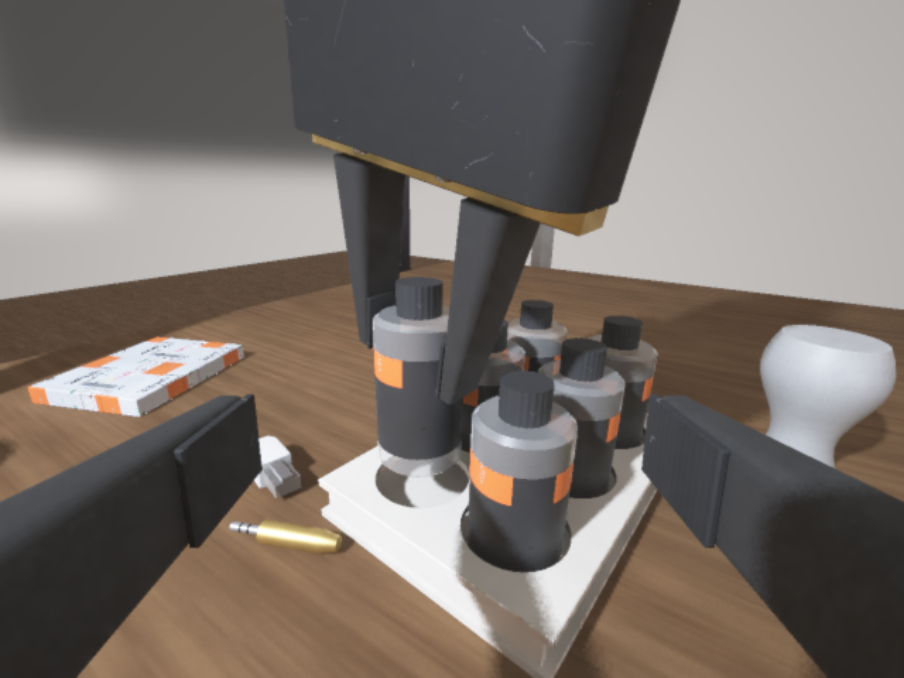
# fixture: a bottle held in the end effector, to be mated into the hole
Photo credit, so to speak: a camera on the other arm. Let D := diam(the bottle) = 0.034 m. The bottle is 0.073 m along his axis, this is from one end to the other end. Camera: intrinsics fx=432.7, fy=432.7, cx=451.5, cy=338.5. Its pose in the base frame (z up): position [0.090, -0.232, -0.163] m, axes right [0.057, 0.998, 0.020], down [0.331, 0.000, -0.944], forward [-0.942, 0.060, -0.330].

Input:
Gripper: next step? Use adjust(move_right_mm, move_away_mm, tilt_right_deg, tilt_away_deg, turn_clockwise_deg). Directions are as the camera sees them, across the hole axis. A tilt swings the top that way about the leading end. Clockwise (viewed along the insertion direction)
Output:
adjust(0.9, -0.8, 0, 0, 0)
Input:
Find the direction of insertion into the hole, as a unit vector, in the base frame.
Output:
[0.00, 0.00, -1.00]
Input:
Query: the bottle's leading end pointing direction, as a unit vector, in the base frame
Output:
[0.00, 0.00, -1.00]
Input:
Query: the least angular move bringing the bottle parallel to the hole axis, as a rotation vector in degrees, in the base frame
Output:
[0, 0, 0]
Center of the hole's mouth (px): [422, 475]
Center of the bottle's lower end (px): [420, 454]
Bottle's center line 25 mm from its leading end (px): [419, 400]
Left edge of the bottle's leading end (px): [383, 455]
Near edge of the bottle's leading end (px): [420, 477]
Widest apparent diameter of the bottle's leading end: 72 px
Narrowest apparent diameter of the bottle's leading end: 42 px
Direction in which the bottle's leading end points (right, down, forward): [-0.02, 0.94, 0.33]
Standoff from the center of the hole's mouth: 9.9 mm
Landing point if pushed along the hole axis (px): [420, 474]
